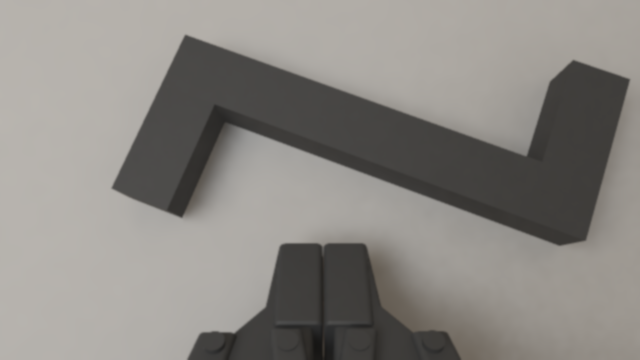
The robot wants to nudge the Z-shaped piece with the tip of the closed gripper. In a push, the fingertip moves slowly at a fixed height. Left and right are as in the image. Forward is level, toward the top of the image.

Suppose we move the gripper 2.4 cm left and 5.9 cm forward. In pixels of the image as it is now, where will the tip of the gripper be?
(239, 60)

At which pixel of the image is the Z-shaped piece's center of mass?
(373, 140)

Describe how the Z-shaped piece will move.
It slides, and turns clockwise by about 20° (seen from above).
